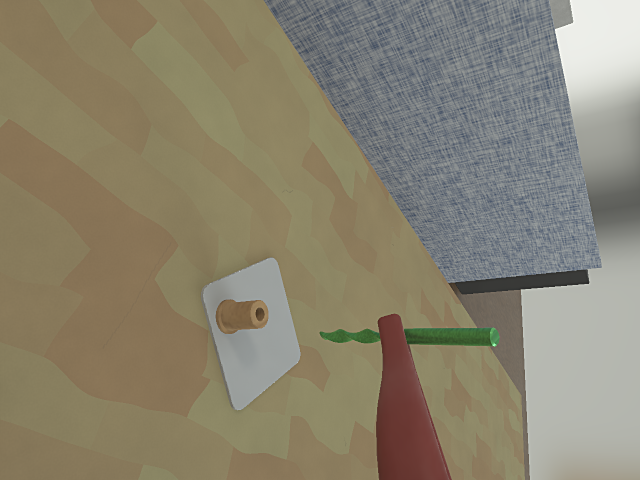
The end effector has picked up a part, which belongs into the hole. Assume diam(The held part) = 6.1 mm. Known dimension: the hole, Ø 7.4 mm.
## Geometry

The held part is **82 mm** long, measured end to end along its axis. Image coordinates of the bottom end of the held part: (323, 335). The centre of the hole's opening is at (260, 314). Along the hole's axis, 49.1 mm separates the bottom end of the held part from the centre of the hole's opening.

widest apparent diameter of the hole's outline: 14 px
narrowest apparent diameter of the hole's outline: 9 px
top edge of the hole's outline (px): (260, 307)
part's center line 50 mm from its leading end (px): (416, 336)
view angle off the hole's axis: 50.9 deg
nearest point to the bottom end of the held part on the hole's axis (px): (339, 307)
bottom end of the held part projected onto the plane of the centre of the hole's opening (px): (241, 339)
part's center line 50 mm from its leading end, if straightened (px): (430, 330)
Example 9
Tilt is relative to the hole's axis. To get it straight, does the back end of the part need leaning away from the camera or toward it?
Away from the camera
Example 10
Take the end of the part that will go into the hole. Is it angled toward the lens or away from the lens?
Away from the lens
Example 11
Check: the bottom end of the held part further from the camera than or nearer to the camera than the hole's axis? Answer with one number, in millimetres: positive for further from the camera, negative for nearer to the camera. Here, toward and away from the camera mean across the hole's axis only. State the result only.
-15.7
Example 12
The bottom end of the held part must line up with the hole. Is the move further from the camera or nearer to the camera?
further
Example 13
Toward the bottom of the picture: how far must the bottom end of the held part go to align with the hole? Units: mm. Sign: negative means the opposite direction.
-12.5
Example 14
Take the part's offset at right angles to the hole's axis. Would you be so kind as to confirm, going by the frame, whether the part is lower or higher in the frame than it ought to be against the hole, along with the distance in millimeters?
Lower, 12.5 mm
